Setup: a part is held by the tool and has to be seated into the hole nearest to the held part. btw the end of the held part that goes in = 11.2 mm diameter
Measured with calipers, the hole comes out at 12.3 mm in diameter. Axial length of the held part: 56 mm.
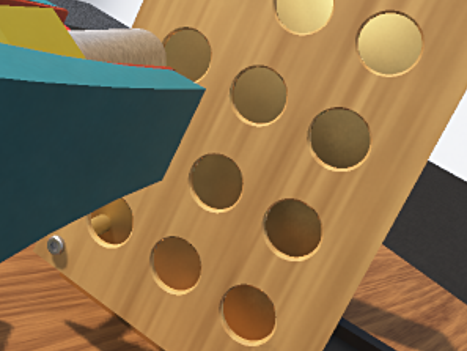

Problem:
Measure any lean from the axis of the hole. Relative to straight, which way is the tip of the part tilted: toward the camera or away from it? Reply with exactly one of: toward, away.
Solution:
away

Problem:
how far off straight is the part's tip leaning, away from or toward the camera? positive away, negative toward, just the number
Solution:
+10°

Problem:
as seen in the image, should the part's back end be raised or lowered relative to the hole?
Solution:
it should be raised.

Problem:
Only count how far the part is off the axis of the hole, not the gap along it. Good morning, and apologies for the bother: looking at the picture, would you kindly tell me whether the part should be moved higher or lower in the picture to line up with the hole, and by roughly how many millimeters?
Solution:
Higher, by 1.1 mm
